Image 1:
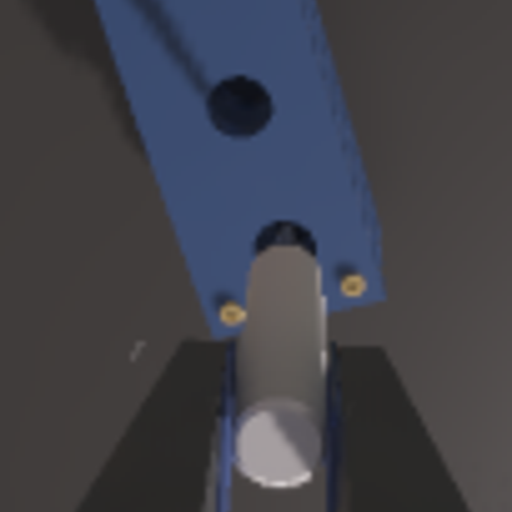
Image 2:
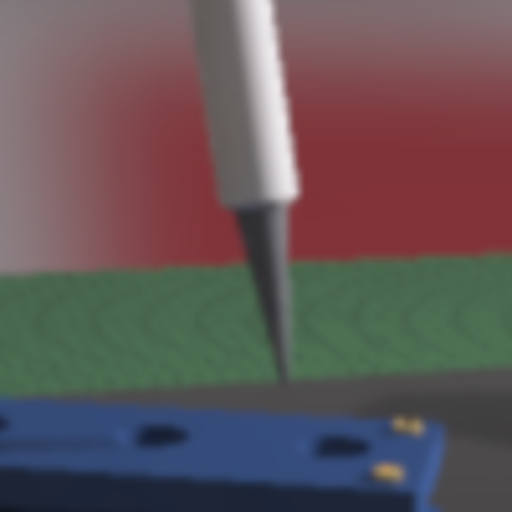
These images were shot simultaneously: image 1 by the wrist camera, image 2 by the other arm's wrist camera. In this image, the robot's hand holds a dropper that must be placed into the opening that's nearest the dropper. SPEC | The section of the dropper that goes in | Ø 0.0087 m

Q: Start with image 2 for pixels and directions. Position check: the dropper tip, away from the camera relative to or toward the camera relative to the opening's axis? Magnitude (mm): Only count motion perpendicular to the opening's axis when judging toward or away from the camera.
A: Away, 4.7 mm
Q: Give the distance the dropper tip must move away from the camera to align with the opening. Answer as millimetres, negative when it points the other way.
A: -4.7
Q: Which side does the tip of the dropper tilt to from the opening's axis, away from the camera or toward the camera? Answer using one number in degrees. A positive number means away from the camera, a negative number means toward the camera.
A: -5
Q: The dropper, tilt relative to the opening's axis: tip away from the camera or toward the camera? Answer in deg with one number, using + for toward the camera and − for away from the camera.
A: 5
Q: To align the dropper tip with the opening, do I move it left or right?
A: Right
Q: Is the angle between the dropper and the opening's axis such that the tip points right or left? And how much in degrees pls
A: Right, 7 degrees
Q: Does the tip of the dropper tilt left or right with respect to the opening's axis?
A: Right
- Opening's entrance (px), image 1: (285, 249)
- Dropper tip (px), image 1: (286, 228)
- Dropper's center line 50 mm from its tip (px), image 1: (283, 326)
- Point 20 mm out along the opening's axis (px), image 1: (281, 298)
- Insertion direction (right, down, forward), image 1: [0.01, -0.39, 0.92]
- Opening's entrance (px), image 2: (334, 446)
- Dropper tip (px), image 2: (285, 381)
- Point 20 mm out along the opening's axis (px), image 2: (333, 326)
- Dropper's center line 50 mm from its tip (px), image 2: (236, 54)
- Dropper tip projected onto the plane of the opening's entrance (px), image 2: (286, 438)
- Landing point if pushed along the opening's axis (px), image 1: (288, 206)
